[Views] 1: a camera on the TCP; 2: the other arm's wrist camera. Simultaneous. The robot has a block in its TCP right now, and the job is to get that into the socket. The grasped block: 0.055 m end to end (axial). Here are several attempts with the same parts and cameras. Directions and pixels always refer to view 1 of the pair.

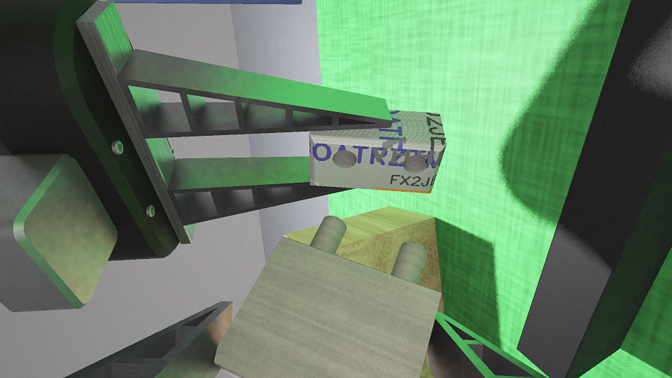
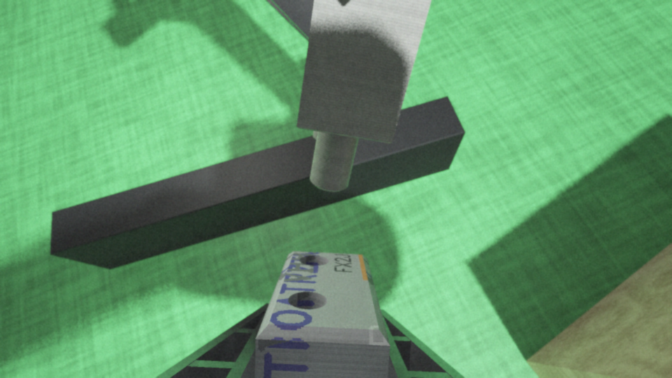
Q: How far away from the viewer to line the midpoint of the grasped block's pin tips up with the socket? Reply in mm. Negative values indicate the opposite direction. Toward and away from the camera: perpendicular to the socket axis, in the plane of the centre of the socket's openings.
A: -3
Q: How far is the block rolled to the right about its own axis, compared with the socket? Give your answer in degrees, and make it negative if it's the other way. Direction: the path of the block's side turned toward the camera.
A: -4
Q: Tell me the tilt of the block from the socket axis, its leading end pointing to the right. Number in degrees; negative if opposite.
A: 20
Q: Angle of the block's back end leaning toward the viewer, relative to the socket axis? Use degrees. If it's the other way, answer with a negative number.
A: -5
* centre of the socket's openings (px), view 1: (380, 161)
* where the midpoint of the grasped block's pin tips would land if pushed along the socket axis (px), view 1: (373, 166)
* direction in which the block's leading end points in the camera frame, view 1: [0.39, -0.74, 0.55]
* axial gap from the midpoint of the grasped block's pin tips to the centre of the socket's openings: 34 mm

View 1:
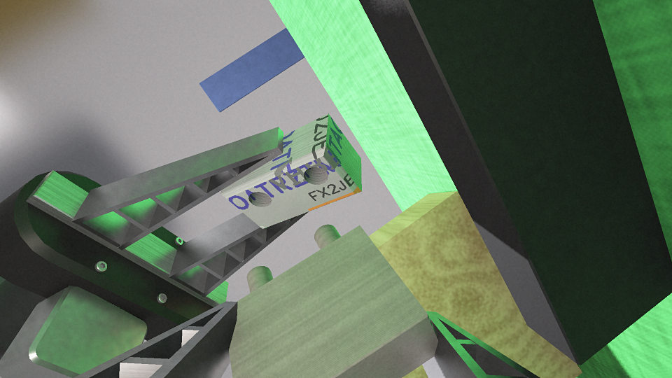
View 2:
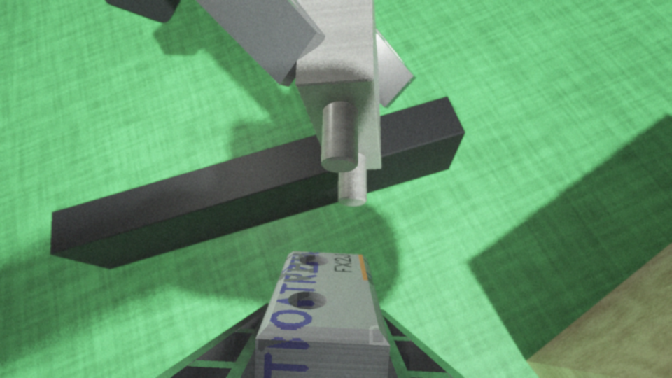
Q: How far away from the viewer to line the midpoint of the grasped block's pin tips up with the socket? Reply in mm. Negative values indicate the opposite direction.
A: -6
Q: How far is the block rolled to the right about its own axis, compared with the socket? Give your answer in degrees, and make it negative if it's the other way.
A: 10
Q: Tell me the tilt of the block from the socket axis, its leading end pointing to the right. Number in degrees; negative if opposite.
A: -19
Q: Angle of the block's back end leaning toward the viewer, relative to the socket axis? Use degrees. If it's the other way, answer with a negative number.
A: 21
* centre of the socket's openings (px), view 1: (287, 188)
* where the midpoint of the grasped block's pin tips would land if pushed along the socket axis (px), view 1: (299, 200)
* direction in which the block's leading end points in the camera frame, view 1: [-0.36, -0.46, 0.81]
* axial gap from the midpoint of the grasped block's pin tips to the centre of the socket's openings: 26 mm

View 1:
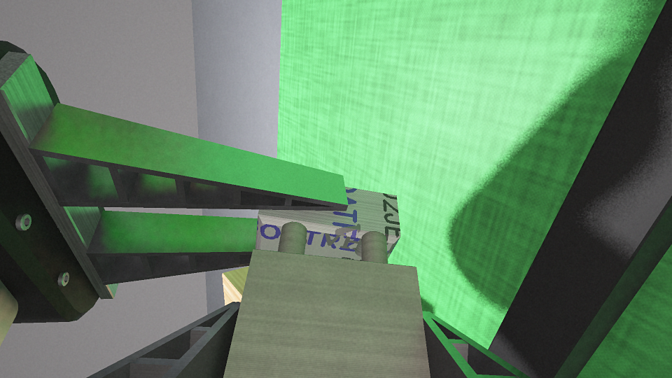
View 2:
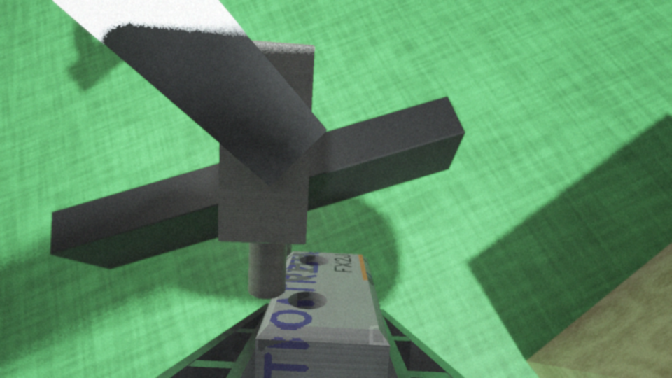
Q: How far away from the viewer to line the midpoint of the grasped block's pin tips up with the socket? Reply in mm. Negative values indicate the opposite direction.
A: 11
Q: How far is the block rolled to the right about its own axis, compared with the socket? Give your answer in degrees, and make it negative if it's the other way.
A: -4
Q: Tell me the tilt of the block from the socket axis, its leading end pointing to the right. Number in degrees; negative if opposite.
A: 0
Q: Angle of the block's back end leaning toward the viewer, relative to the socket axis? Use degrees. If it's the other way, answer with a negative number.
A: 0
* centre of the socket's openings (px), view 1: (331, 245)
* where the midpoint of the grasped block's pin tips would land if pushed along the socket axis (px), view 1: (334, 228)
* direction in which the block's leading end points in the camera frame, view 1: [0.04, -0.73, 0.68]
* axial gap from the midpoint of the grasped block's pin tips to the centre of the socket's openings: 2 mm

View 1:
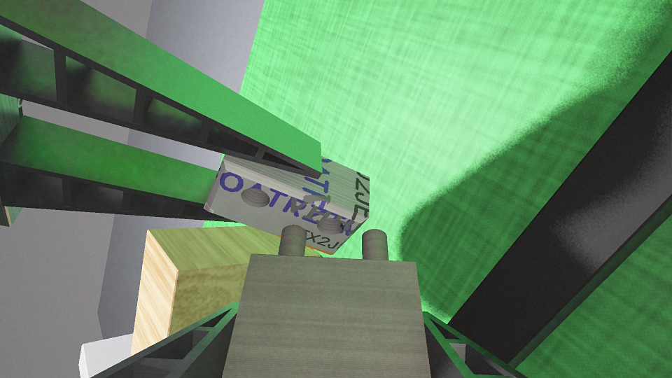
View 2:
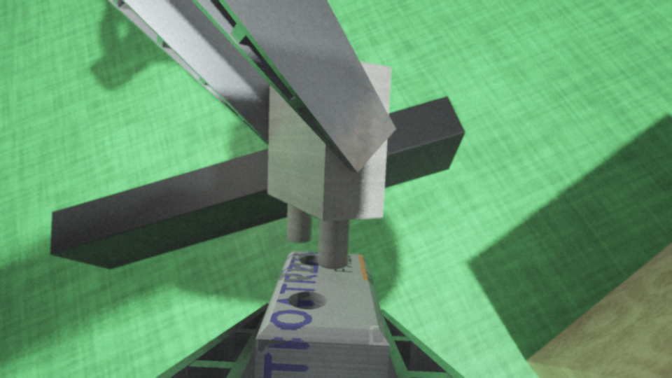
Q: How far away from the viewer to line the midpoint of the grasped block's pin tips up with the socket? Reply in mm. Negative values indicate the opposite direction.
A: -5
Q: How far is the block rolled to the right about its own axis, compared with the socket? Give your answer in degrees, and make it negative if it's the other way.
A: -26
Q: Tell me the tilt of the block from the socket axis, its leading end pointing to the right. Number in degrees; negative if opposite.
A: -2
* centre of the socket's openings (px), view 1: (294, 212)
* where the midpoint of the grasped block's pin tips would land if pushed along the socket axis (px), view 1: (335, 228)
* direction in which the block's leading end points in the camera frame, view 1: [0.04, -0.72, 0.69]
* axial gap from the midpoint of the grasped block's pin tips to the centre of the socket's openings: 2 mm

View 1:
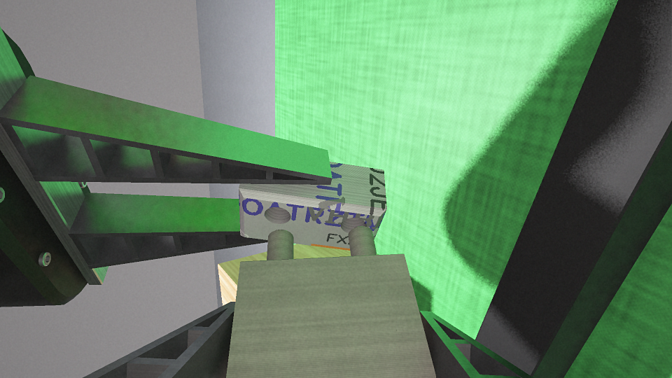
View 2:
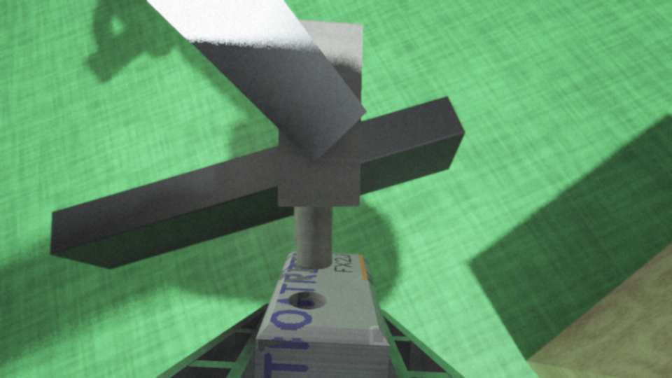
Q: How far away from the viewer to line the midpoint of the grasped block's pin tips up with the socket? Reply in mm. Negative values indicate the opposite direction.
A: 0
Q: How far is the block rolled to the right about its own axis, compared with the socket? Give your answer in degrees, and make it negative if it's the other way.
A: -7
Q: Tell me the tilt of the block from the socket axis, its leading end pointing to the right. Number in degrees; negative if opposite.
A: -7
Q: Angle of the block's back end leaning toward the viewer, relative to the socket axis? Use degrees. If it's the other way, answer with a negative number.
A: 2
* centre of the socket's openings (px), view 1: (316, 220)
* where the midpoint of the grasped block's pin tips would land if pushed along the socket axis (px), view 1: (322, 220)
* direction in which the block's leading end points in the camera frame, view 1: [-0.08, -0.70, 0.71]
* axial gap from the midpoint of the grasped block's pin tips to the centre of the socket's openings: 6 mm

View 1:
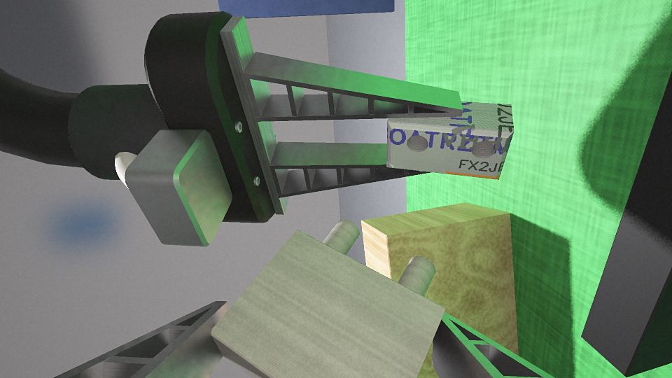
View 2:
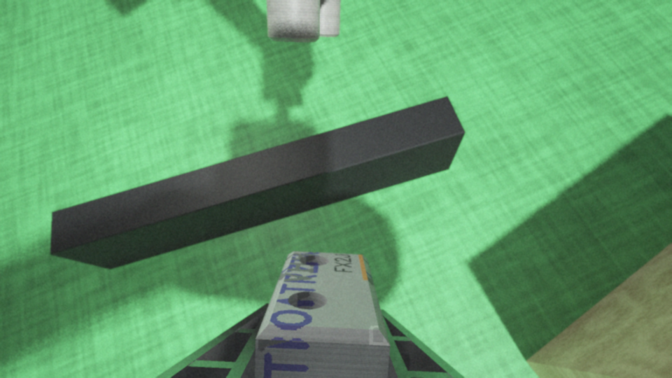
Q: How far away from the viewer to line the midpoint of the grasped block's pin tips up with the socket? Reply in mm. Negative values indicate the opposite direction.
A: 1
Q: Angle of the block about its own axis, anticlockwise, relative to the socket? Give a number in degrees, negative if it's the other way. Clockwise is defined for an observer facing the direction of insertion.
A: -7
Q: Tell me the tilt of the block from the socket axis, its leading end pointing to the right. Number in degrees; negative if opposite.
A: 16
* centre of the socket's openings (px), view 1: (449, 146)
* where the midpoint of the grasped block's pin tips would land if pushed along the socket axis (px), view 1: (407, 139)
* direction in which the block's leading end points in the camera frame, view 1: [0.52, -0.62, 0.59]
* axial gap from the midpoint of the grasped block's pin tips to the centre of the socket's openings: 60 mm
